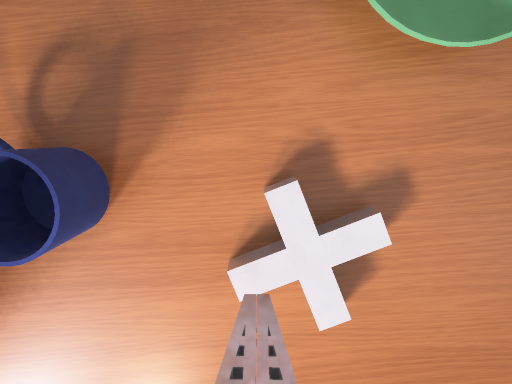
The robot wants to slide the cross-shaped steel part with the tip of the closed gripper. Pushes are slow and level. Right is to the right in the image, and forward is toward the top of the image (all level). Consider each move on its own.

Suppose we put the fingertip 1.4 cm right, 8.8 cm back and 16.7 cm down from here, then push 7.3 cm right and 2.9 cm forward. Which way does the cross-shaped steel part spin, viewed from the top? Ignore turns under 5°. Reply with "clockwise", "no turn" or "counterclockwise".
counterclockwise

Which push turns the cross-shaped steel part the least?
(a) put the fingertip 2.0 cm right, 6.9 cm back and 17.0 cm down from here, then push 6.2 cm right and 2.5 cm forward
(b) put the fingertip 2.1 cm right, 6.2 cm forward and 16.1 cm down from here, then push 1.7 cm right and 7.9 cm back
(b)

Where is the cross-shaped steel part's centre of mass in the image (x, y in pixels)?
(306, 252)

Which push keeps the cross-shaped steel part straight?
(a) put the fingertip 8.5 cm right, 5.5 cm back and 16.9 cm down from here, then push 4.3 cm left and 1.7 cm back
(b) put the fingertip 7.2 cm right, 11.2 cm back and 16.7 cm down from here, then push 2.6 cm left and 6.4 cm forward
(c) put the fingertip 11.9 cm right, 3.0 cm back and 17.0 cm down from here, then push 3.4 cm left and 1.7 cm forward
(b)

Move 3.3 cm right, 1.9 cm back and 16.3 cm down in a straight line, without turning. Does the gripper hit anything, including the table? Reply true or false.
true

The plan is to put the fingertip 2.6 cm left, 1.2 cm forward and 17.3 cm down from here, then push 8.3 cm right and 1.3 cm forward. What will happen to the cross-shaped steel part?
It slides, and turns clockwise by about 45° (seen from above).
